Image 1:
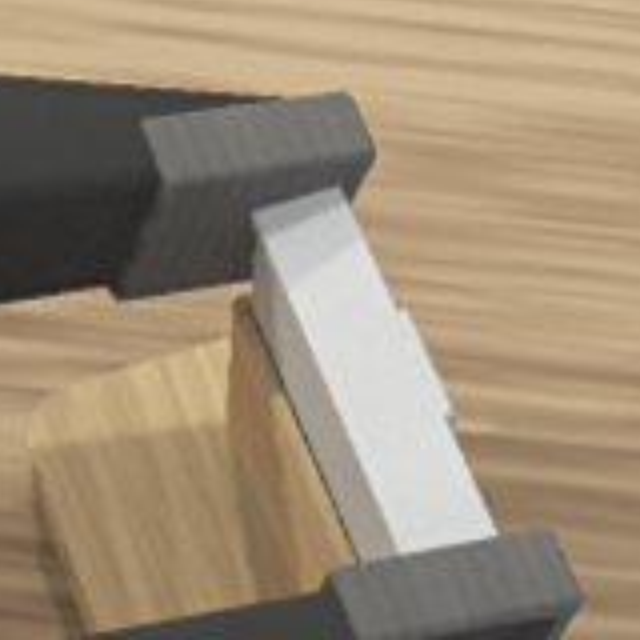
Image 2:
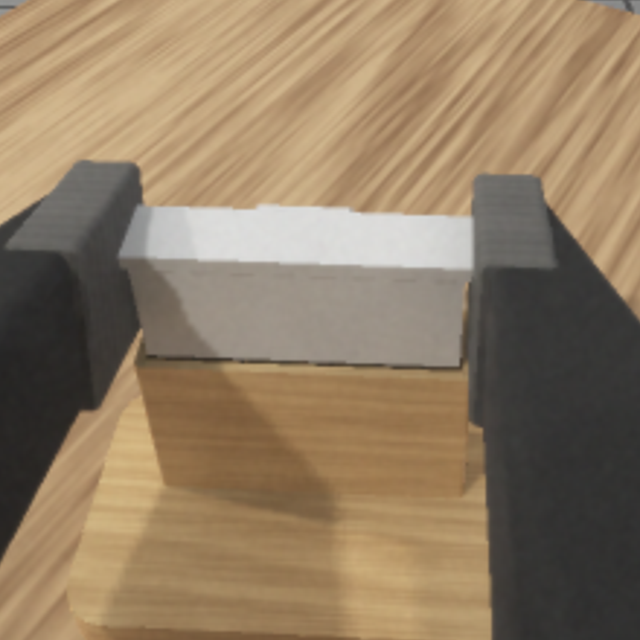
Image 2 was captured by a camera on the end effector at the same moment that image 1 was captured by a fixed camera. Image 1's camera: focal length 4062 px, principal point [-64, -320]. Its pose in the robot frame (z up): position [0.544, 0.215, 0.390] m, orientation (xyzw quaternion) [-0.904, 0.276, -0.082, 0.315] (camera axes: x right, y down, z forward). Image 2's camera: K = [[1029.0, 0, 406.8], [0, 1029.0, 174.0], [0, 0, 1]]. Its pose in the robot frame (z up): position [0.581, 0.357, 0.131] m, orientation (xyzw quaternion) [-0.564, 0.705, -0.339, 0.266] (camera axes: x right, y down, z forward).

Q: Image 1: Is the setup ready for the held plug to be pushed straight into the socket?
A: Yes. It's lined up and straight, so push it straight in.
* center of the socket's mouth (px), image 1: [364, 464]
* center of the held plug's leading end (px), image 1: [364, 463]
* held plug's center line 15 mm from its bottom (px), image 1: [373, 389]
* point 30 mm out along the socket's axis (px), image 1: [382, 311]
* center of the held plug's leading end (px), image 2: [307, 337]
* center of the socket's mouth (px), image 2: [307, 337]
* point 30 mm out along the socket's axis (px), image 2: [292, 152]
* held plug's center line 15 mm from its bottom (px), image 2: [300, 251]
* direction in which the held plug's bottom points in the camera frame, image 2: [-0.01, 0.78, 0.63]
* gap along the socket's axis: 0 mm
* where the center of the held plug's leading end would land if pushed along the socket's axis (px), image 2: [307, 337]
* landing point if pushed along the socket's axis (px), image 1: [364, 464]
